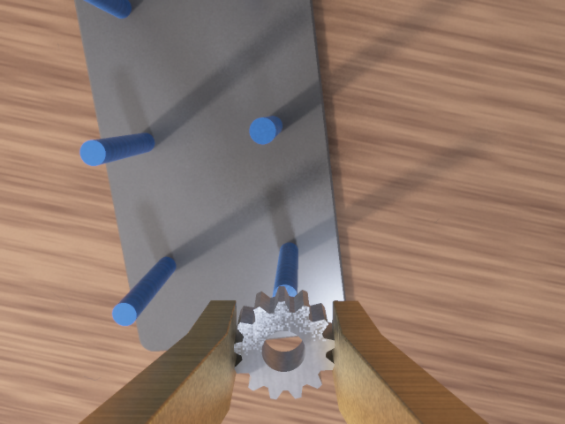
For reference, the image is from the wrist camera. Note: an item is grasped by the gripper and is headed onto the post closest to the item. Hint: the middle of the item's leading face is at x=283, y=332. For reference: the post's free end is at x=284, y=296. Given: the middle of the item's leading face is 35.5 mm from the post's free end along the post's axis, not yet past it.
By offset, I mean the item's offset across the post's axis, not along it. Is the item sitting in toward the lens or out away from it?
in
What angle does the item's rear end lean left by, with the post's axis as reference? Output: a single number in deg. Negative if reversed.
-2
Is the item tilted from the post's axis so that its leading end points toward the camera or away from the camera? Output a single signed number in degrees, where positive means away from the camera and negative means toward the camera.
0
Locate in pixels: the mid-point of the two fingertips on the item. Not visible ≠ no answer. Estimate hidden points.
x=284, y=334
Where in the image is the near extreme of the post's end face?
x=286, y=284
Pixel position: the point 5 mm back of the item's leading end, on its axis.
x=283, y=342
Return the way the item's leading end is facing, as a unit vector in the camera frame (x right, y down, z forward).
[0.00, -0.19, 0.98]
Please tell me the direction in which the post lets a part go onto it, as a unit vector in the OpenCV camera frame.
[0.04, -0.19, 0.98]
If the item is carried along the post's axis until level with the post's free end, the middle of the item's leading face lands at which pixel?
x=287, y=282
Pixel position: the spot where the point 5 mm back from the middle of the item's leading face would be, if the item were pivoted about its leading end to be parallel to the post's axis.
x=282, y=342
